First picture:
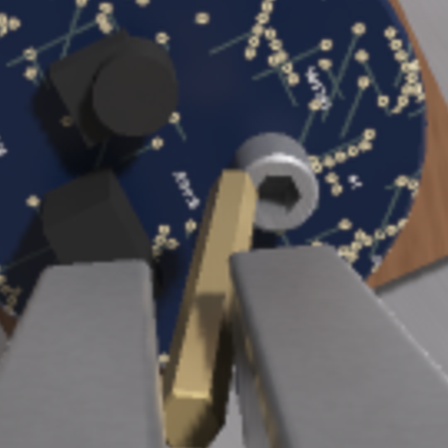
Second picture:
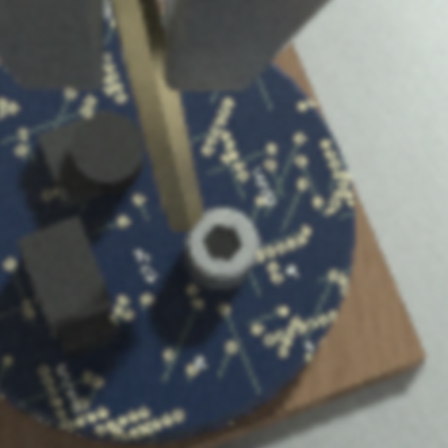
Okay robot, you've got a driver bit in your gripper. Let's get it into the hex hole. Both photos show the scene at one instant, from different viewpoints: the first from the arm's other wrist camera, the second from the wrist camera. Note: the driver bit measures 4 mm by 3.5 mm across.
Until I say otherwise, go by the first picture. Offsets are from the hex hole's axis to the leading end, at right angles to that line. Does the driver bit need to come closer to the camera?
No.

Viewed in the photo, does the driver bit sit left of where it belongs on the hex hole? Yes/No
Yes

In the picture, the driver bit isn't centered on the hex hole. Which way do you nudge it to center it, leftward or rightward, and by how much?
Rightward, 3.5 mm

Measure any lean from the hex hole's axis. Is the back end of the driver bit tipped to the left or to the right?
left

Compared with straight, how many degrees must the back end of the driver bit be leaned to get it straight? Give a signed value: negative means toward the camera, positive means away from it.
+9°

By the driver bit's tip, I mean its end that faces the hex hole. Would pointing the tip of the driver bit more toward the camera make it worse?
No

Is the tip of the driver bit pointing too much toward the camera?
No
